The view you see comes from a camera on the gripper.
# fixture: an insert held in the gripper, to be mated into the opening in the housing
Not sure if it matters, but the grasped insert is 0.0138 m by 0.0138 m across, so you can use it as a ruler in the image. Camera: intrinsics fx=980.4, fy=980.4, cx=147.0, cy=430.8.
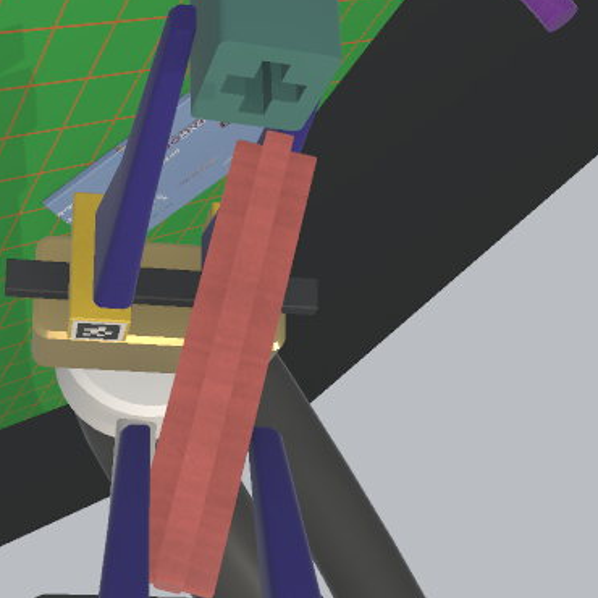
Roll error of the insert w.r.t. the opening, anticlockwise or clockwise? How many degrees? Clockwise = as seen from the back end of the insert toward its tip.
Anticlockwise, 12 degrees

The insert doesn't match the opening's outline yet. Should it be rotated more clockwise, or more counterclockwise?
It should be rotated more clockwise.

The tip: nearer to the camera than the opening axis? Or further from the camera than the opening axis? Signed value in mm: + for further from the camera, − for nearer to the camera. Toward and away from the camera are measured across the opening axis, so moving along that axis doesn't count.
1.1

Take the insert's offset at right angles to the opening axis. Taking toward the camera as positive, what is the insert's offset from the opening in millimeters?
-1.1 mm

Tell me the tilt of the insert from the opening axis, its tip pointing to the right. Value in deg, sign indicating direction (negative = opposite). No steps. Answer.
14

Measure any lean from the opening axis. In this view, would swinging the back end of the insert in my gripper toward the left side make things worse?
Yes

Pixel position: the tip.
[275, 154]

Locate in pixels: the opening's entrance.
[263, 89]

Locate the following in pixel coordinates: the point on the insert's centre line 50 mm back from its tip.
[207, 426]

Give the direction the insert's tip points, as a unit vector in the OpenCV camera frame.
[0.25, -0.93, 0.26]

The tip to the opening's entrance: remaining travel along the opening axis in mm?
12.4 mm

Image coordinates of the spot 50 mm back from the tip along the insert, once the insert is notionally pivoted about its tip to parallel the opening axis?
[286, 433]

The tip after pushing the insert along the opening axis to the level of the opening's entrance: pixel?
[273, 92]
